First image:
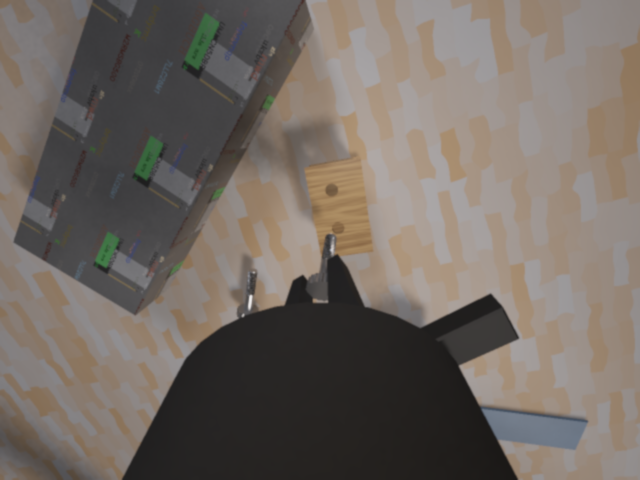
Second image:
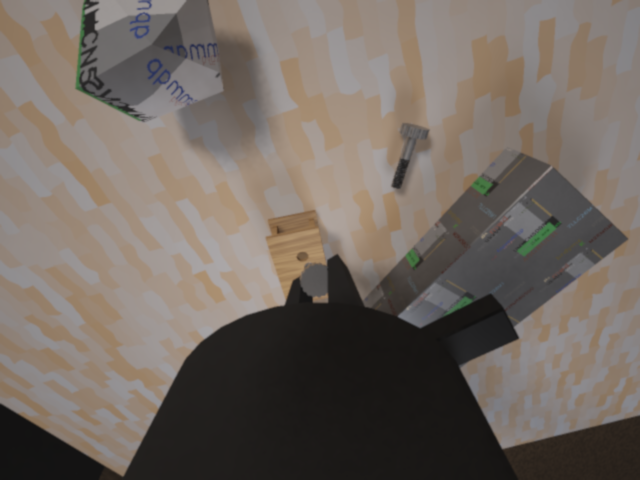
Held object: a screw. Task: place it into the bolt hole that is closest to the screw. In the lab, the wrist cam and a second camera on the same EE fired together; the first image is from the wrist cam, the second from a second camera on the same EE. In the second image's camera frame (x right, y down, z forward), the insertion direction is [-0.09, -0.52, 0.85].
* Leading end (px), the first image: [331, 237]
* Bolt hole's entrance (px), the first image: [338, 228]
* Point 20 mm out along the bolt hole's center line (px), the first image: [336, 239]
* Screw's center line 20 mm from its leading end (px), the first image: [326, 267]
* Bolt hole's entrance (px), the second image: [302, 256]
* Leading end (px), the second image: [309, 267]
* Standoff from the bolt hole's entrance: 12.7 mm
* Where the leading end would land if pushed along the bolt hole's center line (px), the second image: [308, 254]
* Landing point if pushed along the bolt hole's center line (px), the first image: [332, 230]
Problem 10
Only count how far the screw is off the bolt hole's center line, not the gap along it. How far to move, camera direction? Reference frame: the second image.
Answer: 1.3 mm away from the camera.
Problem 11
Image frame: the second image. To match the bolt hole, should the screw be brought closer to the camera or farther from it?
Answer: Farther
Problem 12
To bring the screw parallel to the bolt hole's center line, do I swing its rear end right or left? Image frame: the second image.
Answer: Left
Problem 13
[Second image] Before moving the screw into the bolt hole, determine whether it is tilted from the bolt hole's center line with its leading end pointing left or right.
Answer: Left
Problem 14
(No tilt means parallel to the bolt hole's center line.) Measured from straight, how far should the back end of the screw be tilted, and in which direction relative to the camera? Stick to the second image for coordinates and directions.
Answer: 27°, away from the camera
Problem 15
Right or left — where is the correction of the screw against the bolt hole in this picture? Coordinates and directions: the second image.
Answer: Left
